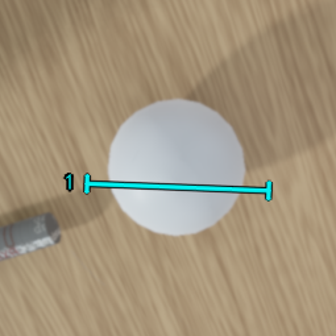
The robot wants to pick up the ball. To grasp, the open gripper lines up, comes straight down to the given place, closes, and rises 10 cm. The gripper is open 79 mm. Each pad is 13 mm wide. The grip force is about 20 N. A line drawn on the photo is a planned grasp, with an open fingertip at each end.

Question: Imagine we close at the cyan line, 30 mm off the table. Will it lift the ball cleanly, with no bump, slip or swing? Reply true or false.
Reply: true
